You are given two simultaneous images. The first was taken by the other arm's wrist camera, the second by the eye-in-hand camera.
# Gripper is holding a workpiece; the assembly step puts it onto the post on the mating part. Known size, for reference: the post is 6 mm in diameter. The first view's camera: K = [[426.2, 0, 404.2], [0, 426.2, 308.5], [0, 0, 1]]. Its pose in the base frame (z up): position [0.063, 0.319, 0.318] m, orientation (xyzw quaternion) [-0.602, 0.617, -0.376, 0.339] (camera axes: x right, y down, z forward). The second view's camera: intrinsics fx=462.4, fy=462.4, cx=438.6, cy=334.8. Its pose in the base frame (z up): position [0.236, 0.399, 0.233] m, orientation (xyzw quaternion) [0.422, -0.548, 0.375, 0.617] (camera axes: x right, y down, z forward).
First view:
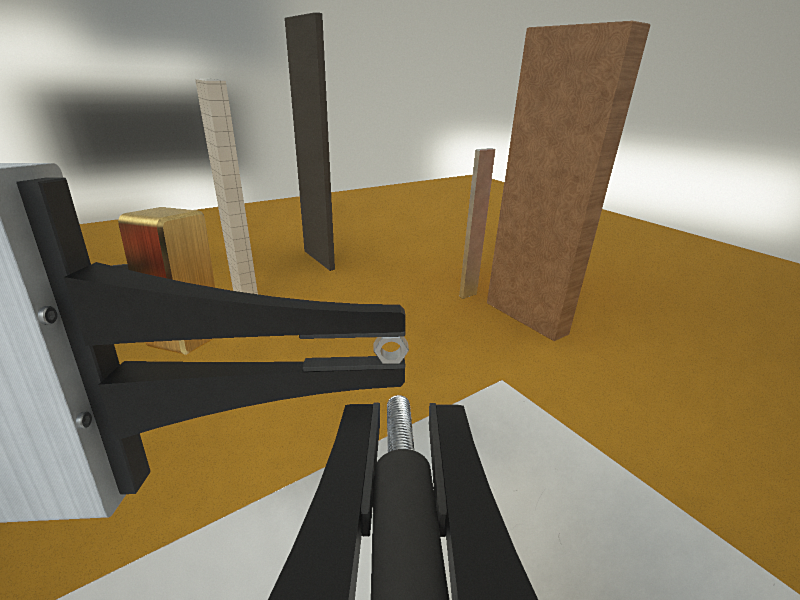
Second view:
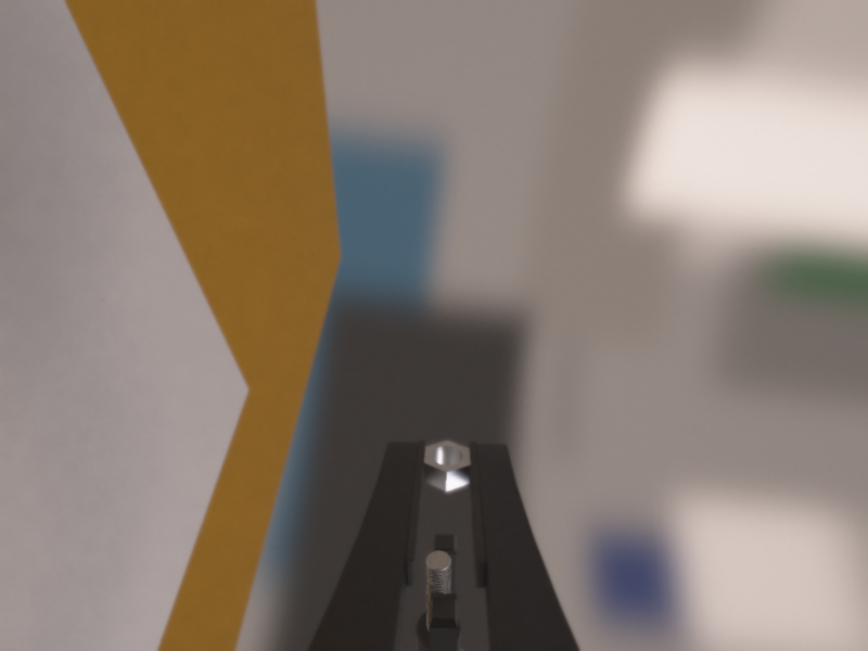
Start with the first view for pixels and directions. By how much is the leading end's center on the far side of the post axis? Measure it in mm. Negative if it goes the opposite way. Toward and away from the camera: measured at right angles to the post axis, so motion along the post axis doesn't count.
-1.6
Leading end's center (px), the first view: (391, 351)
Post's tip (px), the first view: (398, 404)
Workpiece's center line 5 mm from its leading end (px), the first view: (390, 343)
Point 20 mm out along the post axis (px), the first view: (396, 364)
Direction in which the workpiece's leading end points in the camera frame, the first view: [0.06, 0.41, -0.91]
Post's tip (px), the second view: (438, 559)
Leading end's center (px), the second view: (446, 474)
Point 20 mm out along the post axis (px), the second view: (439, 492)
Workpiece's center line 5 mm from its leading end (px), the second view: (447, 455)
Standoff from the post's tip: 25.8 mm
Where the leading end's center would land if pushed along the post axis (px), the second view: (445, 564)
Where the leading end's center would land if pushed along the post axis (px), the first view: (393, 399)
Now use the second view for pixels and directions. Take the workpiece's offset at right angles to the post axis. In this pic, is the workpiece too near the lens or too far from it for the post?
Too near
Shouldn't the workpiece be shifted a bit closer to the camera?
No
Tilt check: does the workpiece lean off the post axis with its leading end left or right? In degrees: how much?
2° left
